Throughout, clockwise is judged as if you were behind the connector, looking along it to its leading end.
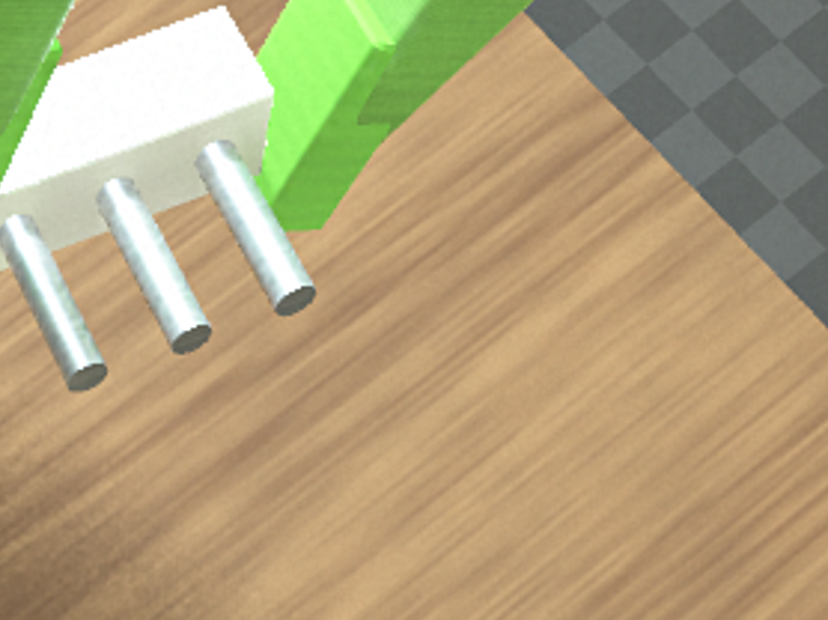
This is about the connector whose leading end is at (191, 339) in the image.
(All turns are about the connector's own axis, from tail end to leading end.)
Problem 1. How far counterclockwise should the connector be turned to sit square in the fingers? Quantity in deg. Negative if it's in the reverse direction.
24
